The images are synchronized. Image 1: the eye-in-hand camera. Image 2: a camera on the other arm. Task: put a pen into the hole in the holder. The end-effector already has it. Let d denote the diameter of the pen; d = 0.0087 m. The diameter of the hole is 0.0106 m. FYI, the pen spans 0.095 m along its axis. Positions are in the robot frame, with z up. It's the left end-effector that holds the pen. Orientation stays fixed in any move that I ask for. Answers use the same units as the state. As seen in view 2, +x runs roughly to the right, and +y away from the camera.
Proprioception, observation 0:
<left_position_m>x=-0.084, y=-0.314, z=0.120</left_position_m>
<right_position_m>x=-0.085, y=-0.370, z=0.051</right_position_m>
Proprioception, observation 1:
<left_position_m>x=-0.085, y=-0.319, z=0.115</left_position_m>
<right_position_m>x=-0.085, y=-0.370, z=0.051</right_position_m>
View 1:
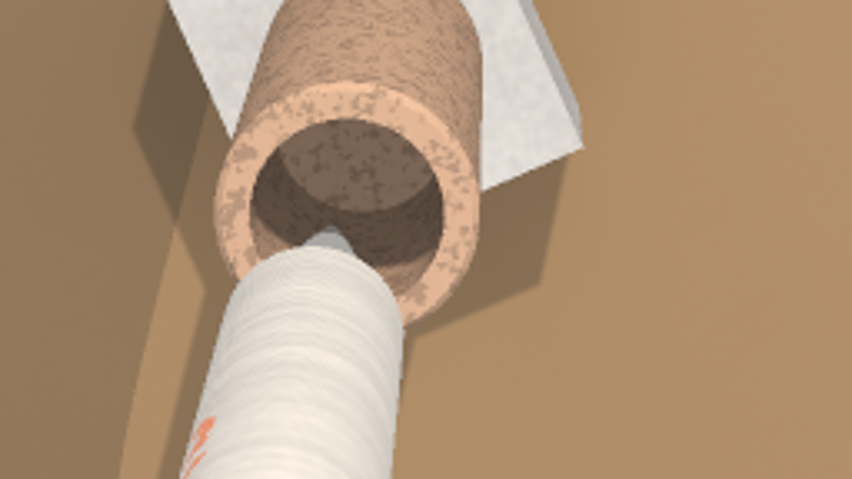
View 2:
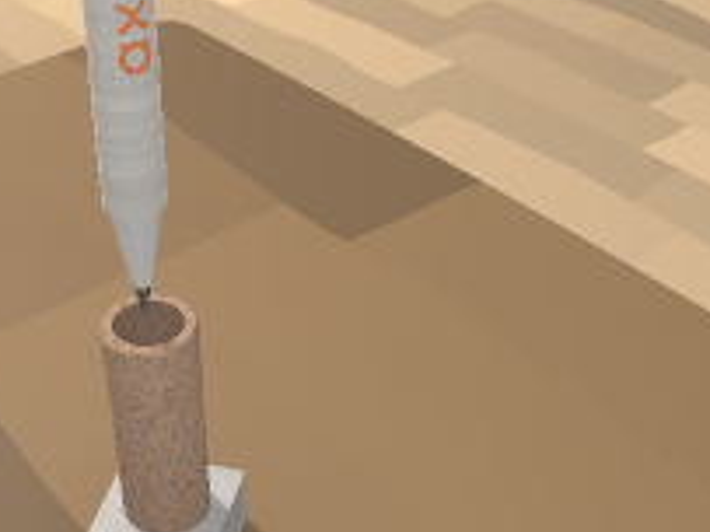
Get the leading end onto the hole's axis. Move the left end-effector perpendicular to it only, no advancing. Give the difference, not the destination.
x=0.000, y=0.001, z=0.000
